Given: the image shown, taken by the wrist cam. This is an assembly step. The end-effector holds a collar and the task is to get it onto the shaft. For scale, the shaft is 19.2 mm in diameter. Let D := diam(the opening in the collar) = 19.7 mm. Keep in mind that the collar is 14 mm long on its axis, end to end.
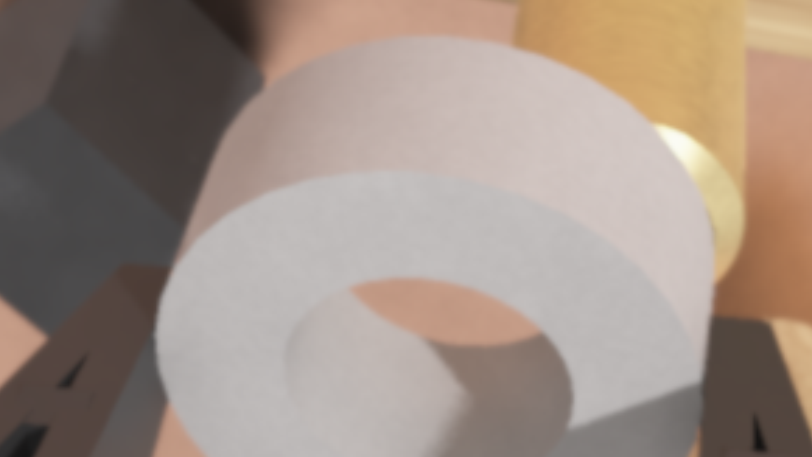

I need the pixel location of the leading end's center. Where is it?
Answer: [459, 246]
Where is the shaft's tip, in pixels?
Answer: [613, 239]
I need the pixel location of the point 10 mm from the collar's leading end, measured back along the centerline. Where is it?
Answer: [438, 341]
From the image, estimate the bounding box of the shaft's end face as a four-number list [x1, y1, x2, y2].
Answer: [511, 158, 715, 314]
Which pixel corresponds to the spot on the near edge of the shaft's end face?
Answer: [625, 159]
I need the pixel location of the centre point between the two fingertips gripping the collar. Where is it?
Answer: [445, 319]
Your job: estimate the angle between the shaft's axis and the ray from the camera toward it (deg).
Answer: 41°
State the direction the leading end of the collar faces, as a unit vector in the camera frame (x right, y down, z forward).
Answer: [0.10, -0.70, 0.71]
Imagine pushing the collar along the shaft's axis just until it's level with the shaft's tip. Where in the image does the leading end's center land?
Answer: [464, 216]
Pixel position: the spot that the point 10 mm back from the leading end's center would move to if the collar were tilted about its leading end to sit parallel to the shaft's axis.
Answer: [444, 342]
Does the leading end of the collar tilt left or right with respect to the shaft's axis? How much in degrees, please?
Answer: Right, 2°
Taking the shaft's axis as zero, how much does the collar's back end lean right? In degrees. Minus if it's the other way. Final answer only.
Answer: -2
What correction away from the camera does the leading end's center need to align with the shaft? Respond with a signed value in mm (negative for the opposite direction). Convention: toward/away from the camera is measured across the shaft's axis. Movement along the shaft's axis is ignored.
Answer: 0
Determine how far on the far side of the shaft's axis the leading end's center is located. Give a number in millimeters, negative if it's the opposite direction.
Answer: 0
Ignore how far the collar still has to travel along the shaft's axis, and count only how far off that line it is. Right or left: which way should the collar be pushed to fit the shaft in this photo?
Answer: It should be pushed to the right.
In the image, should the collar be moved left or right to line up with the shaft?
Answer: Right
